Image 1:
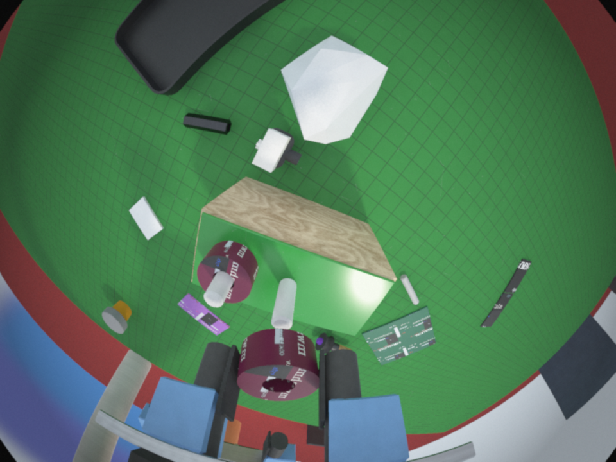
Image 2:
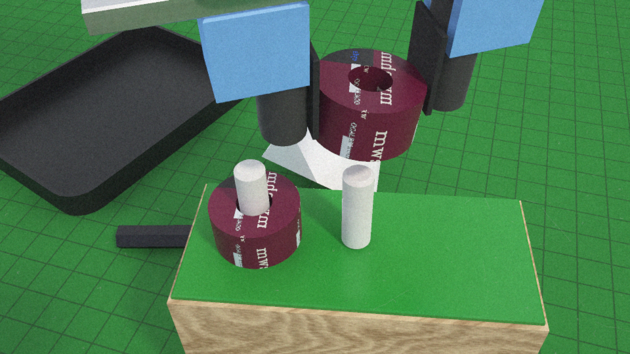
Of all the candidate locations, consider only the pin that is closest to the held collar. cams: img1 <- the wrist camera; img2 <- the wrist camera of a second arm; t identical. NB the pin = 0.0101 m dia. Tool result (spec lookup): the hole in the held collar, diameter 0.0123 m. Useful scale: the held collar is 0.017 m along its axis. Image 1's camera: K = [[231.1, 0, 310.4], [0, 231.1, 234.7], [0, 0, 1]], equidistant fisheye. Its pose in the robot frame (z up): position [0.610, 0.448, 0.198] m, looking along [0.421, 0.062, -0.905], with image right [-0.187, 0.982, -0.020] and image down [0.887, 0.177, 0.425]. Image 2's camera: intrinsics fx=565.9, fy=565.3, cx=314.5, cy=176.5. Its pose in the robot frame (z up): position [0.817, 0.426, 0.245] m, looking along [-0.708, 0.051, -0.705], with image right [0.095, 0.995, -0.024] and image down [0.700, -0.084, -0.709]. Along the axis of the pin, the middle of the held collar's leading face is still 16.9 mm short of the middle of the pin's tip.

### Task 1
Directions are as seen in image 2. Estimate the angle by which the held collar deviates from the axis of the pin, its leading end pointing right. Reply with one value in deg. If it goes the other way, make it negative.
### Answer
-7

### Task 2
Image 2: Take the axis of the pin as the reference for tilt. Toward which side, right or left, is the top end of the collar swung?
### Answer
right

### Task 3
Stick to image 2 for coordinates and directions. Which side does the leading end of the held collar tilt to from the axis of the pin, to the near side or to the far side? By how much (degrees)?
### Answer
near side, 2°

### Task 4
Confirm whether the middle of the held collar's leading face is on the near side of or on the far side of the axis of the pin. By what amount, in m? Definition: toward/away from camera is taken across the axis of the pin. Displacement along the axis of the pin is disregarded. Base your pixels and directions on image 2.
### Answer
far side, 0.0019 m
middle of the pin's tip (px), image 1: (281,325)
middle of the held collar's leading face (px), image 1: (278,351)
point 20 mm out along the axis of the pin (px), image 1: (275,359)
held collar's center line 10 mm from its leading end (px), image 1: (278,371)
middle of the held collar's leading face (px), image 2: (361,126)
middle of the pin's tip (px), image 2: (358,172)
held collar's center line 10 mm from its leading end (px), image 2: (366,98)
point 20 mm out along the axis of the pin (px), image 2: (360,122)
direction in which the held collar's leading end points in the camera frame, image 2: [-0.09, 0.72, 0.69]
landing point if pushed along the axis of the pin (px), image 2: (359,168)
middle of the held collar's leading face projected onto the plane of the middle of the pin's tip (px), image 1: (282,322)

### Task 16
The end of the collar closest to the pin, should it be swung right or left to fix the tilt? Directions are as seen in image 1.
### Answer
It should be swung right.

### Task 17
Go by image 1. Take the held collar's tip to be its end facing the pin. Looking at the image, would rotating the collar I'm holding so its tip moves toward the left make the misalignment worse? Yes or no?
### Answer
Yes
